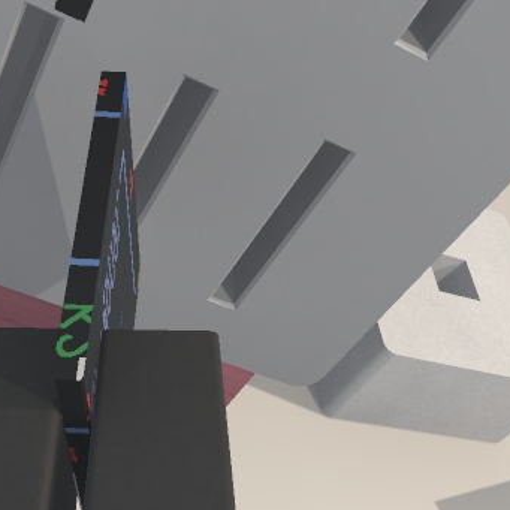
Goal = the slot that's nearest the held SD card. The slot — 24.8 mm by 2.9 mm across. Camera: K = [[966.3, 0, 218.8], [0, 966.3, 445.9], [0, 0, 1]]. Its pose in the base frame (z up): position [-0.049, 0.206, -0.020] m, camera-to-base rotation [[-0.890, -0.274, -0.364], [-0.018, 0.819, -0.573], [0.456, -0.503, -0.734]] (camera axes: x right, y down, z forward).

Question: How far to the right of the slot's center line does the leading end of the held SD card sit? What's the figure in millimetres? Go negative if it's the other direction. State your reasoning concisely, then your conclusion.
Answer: Leading end at (123, 179), slot at (146, 180)
Gap along the axis ≈ 6.0 mm
Pushed straight in, it lands at (128, 138)
Its miss has a component of 22.2 px left
Scale that way ≈ 10.05 px/mm
Offset = 22.2 / 10.05 = 2.2 mm
Answer: -2.2
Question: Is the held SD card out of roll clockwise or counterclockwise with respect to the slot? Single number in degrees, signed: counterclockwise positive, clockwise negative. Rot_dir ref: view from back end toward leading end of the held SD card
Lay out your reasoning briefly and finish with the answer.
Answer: Across its leading end, its midline runs from (112, 179) to (134, 180)
Matched to the slot, that would run from (113, 175) to (133, 183)
So it's rolled about 26° counterclockwise
Answer: 26
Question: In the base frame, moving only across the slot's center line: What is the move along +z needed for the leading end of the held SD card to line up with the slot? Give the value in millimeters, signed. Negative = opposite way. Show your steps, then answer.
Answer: Move right ≈ 2.2 mm, along [-0.95, 0.00, 0.32]
Move to the far side ≈ 4.8 mm, along [-0.32, 0.00, -0.95]
z: 2.2 × 0.32 + 4.8 × -0.95 = -3.9 mm
Answer: -3.9
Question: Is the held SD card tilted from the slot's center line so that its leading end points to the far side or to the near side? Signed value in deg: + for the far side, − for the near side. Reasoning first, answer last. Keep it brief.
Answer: Leading end at (123, 179)
30 mm back along its center line: (87, 448)
If it were straight, that would be at (94, 438)
The difference has a component of 11.2 px to the far side
At about 7.35 px/mm, that's 11.2 / 7.35 = 1.5 mm
Its back end leans asin(1.5 / 30) = 3° that way, so its leading end points to the near side
Answer: -3
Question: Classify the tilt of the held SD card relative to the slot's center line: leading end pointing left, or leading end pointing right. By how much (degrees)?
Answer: right, 1°
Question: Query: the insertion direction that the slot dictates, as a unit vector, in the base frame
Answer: [0.00, -1.00, 0.00]
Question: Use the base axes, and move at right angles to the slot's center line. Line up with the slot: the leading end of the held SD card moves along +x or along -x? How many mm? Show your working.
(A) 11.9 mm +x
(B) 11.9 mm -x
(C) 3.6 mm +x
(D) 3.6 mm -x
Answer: Move right ≈ 2.2 mm, along [-0.95, 0.00, 0.32]
Move to the far side ≈ 4.8 mm, along [-0.32, 0.00, -0.95]
x: 2.2 × -0.95 + 4.8 × -0.32 = -3.6 mm
Answer: D
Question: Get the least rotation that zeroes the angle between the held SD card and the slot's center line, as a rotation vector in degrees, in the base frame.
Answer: [3, 0, 0]
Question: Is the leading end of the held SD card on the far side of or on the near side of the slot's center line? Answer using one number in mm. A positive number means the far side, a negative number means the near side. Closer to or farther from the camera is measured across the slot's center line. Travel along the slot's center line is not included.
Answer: -4.8
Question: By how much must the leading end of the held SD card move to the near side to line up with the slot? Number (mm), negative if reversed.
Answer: -4.8
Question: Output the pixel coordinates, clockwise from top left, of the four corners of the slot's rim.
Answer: (185, 79), (213, 92), (113, 262), (89, 253)
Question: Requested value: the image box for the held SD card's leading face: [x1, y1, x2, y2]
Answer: [101, 69, 140, 267]
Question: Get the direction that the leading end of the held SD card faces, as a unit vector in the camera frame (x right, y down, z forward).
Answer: [0.04, -0.85, 0.53]
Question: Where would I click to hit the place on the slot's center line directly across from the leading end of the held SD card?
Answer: (142, 220)
